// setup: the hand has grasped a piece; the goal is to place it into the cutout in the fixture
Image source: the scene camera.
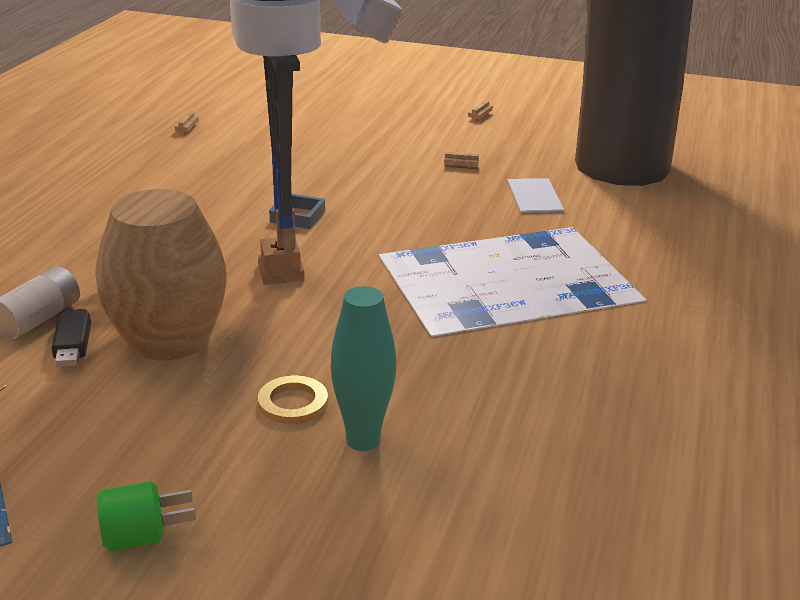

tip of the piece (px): (286, 245)
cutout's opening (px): (279, 245)
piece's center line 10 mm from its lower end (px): (285, 233)
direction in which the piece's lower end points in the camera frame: [-0.04, 0.81, 0.58]
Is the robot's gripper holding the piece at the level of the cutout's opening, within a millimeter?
yes
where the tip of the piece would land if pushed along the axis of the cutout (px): (286, 246)
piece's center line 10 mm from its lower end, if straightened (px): (285, 232)
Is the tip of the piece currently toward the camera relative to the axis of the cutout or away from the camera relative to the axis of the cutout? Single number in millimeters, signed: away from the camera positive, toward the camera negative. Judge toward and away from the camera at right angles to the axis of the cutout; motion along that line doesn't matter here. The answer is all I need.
-2.0
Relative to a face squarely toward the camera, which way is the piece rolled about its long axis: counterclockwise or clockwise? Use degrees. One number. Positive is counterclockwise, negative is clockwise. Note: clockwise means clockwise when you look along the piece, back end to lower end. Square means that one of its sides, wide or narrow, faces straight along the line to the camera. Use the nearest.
+8
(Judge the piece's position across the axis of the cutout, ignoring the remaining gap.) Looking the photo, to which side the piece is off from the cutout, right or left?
Right
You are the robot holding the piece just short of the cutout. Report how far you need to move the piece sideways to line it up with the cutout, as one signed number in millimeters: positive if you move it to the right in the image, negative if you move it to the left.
-4.2 mm
